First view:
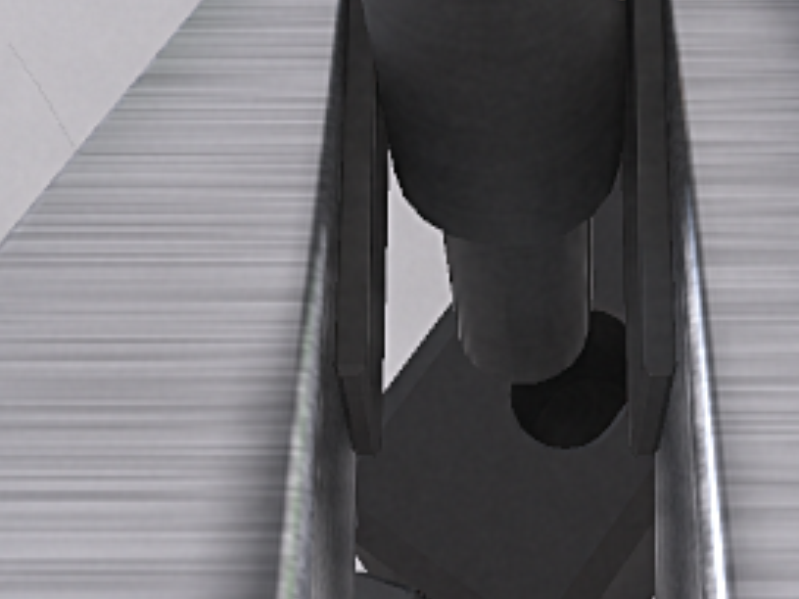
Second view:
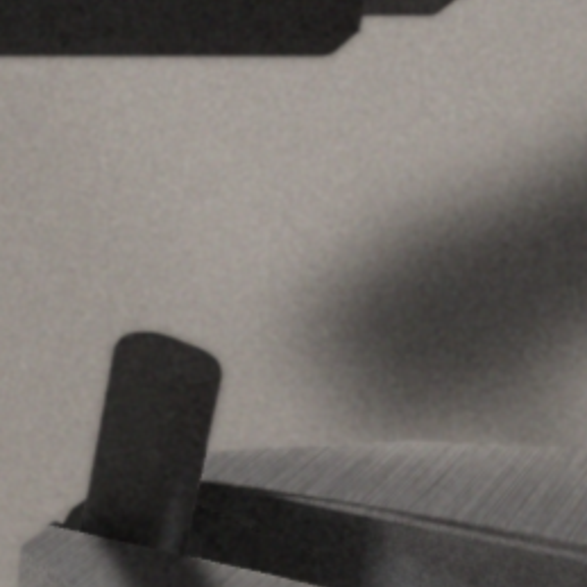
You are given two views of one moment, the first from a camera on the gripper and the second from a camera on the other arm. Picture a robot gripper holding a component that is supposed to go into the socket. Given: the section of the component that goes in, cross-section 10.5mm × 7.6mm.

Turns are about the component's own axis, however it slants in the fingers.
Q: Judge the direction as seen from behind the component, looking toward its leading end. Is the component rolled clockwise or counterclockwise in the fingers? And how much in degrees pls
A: clockwise, 8°
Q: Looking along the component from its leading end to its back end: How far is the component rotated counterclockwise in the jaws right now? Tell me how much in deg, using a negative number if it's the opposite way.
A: 8
